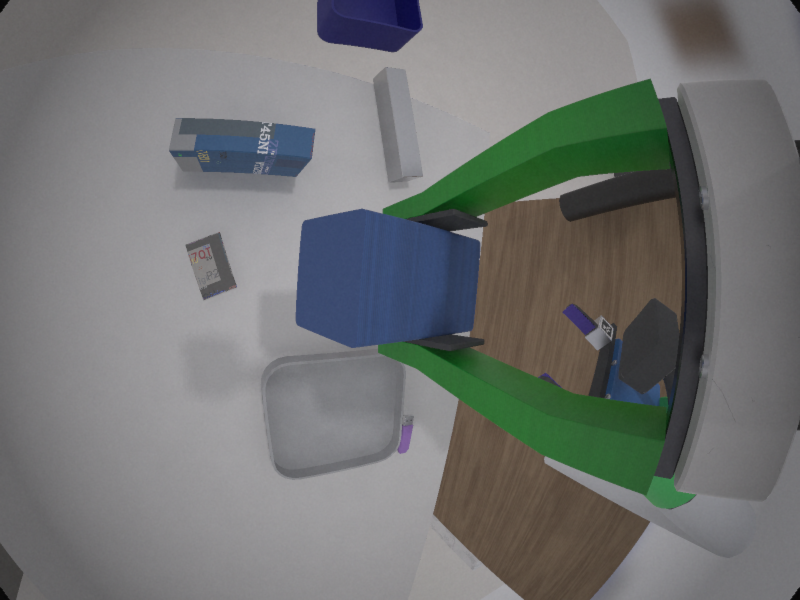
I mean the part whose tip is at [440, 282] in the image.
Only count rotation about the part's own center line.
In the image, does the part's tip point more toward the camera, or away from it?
Away
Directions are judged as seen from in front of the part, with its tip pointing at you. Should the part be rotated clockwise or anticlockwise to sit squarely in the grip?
Clockwise
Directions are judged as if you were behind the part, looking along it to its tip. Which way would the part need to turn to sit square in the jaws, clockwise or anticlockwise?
Anticlockwise
